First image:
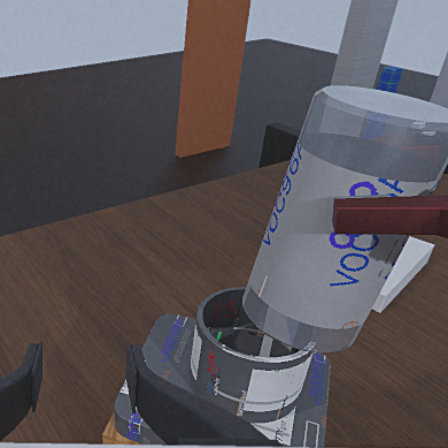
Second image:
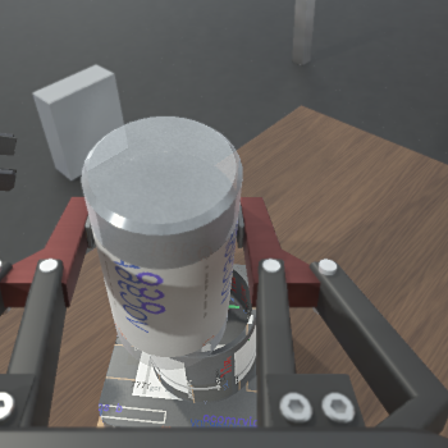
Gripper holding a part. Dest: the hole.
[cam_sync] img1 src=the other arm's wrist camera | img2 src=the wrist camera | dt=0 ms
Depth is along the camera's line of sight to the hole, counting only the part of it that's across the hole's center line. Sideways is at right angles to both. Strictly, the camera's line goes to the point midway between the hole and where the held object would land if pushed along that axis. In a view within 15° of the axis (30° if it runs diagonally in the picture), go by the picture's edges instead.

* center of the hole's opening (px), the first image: [256, 320]
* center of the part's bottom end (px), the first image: [296, 318]
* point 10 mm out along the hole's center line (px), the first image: [259, 303]
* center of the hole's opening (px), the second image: [198, 301]
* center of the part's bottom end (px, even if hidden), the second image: [171, 314]
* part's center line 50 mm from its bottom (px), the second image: [167, 244]
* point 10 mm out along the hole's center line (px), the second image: [197, 287]
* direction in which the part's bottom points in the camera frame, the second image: [0.00, 0.73, 0.68]
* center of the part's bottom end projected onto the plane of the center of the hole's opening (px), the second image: [174, 331]
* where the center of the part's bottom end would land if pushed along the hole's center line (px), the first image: [289, 341]
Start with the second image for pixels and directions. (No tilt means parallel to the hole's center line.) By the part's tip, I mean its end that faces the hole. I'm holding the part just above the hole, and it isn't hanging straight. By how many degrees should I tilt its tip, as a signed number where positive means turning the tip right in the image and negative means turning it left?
3°
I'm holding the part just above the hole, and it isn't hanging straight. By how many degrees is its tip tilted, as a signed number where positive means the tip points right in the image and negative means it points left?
-3°
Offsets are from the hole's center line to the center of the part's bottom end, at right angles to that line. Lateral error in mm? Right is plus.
-12.5 mm
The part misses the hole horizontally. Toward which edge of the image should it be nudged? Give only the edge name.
right
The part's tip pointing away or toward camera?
away
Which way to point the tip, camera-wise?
Toward the camera.
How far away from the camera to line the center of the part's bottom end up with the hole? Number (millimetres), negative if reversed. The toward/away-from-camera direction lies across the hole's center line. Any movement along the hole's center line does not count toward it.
12.9
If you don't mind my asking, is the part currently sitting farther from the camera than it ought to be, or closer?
closer
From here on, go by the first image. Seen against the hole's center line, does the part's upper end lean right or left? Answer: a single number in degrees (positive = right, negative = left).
7
